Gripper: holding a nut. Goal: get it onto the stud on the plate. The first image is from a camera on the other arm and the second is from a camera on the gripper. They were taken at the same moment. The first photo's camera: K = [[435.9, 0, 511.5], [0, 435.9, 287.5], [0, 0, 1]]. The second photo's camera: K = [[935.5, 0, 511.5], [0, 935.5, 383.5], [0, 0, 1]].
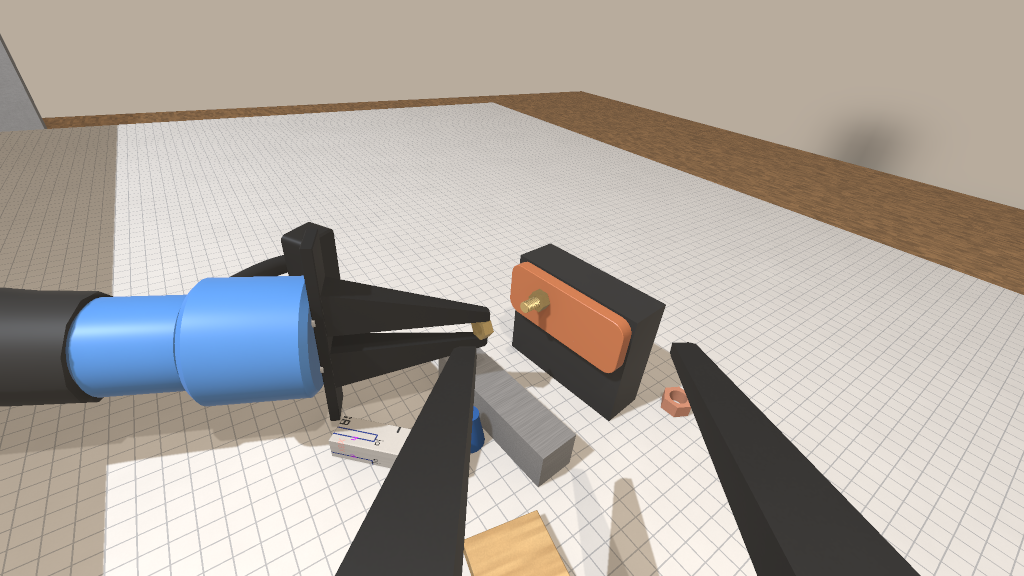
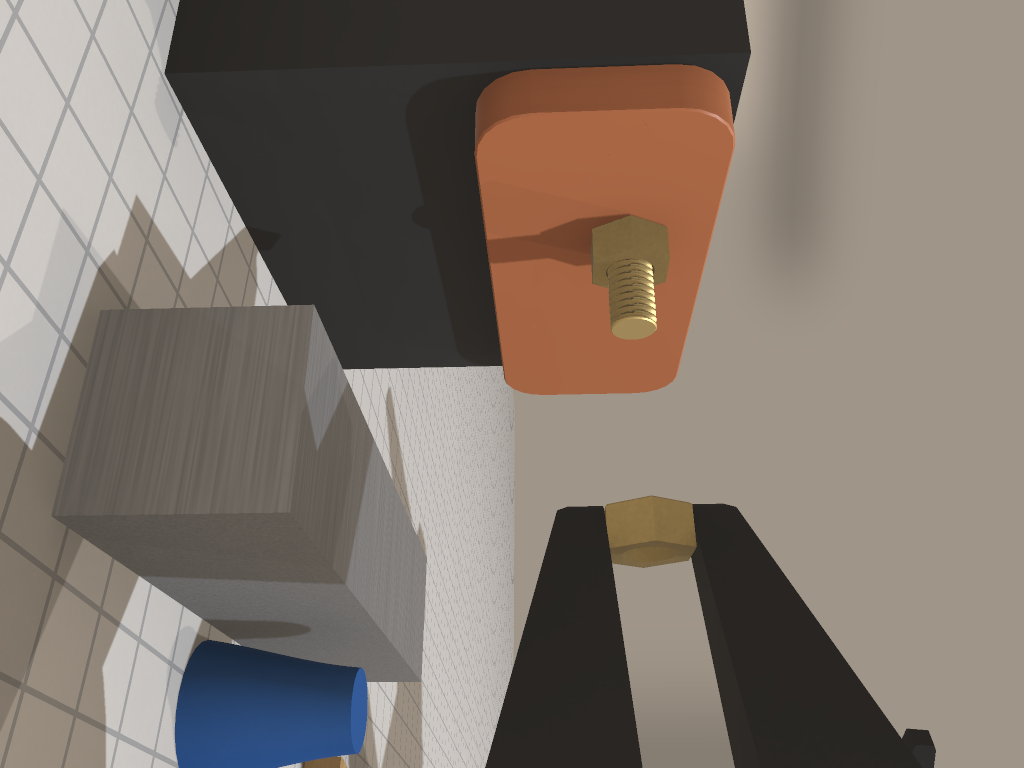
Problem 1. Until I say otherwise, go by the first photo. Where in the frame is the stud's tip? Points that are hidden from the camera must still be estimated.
[523, 307]
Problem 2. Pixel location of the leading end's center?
[486, 325]
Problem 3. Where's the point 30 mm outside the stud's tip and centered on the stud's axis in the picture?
[489, 324]
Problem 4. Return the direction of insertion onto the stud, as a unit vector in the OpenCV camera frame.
[0.74, -0.32, 0.59]
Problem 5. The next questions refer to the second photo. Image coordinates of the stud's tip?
[633, 329]
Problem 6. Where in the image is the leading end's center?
[645, 510]
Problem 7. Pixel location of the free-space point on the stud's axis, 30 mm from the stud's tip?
[644, 502]
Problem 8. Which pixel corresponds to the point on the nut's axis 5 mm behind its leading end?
[648, 542]
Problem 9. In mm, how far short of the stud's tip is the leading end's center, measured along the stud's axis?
31.6 mm
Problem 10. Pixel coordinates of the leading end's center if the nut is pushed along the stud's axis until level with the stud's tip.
[634, 327]
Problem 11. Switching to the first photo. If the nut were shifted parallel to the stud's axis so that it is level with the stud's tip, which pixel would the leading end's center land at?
[523, 307]
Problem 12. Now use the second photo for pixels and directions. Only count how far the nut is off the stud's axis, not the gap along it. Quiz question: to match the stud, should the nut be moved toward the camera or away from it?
Away from it
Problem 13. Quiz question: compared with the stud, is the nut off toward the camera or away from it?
Toward it
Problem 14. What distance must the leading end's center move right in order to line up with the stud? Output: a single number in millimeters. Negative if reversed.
-0.1
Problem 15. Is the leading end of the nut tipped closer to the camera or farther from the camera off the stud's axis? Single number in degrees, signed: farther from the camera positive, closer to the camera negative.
1
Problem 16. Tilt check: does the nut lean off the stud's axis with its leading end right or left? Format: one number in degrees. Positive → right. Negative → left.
-1
